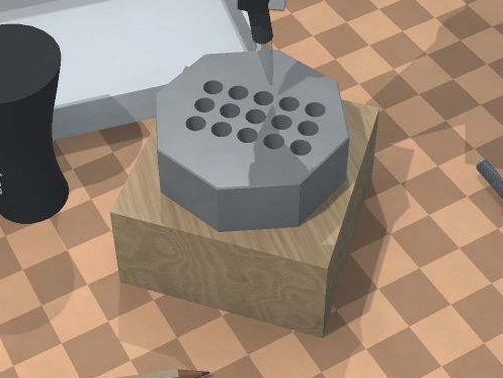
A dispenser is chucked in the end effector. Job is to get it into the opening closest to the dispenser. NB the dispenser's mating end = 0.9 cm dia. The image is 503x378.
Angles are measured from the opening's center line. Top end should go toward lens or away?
toward
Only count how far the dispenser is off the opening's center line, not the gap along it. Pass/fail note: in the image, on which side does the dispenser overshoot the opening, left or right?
Right
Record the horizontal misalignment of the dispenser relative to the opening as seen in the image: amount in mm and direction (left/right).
3.6 mm right
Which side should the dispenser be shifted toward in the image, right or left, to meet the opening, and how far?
Left, 3.6 mm
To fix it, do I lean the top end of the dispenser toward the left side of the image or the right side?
Right side
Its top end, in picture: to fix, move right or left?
right
